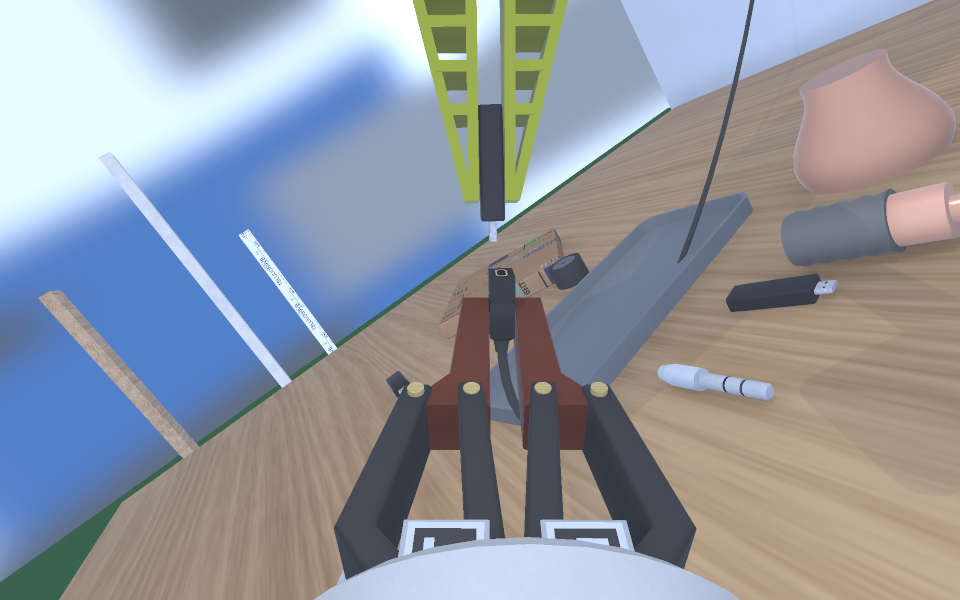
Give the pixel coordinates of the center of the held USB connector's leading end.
[492, 241]
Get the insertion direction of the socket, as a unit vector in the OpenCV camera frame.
[0.01, 0.96, 0.28]
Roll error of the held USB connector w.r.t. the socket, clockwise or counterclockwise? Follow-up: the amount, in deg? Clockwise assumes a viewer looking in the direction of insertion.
Counterclockwise, 1°
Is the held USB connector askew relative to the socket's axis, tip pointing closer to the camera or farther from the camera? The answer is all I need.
Closer
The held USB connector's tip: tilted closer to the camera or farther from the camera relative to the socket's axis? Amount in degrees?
Closer, 7°
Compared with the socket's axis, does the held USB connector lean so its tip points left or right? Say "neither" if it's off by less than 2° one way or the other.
neither
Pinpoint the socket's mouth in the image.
[501, 272]
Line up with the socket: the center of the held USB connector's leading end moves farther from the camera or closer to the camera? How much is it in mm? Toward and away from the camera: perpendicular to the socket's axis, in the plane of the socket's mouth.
0 mm
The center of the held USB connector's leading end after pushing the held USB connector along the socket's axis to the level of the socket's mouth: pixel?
[493, 273]
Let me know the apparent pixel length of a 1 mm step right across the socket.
2.8
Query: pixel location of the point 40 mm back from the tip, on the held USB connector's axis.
[489, 122]
